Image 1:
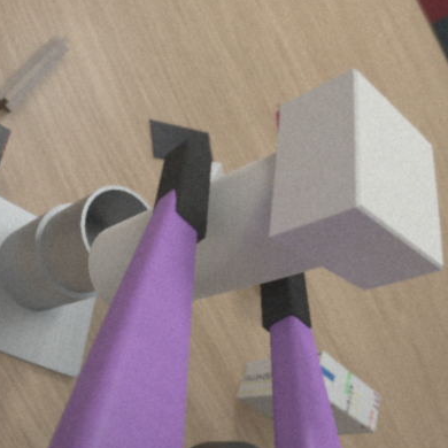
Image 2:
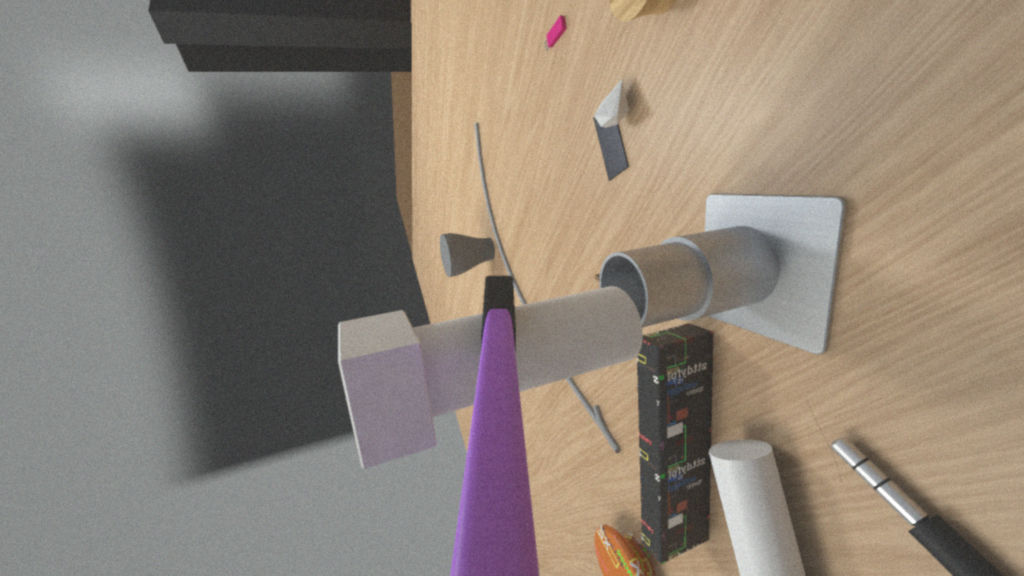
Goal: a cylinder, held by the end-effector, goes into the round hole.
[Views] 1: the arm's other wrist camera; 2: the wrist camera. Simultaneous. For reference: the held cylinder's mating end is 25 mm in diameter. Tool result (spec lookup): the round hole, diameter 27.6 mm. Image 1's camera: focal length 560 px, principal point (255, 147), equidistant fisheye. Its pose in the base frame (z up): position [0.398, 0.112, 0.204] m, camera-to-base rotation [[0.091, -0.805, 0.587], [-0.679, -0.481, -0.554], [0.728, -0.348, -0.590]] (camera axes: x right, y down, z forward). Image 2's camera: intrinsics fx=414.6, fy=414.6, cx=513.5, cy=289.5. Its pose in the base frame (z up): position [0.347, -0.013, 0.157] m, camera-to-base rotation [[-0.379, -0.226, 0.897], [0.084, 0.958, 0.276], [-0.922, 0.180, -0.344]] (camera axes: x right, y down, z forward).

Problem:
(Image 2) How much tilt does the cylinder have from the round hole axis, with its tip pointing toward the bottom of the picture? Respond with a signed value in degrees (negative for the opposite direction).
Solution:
0.0
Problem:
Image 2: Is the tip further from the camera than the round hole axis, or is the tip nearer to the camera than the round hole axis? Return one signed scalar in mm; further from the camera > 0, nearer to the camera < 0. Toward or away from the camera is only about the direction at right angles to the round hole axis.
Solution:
-14.7
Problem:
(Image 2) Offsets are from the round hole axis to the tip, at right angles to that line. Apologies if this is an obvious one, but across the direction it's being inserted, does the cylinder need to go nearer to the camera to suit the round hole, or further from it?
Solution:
further
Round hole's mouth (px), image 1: (122, 231)
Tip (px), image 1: (127, 269)
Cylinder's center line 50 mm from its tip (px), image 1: (262, 222)
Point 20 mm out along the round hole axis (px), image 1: (162, 214)
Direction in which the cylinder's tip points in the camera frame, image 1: [-0.73, 0.35, 0.59]
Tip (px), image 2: (617, 323)
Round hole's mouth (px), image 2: (621, 291)
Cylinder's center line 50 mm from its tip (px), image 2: (473, 359)
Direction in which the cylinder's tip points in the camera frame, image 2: [0.92, -0.18, 0.34]
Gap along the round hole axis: 14.5 mm
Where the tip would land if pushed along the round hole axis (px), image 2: (653, 314)
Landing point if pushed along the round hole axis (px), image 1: (99, 278)
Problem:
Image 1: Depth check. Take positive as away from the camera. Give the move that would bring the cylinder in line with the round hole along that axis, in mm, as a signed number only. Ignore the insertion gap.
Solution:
+14.6
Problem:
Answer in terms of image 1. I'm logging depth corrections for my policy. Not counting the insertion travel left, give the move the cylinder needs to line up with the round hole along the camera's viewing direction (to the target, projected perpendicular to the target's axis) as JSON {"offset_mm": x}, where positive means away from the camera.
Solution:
{"offset_mm": 14.6}
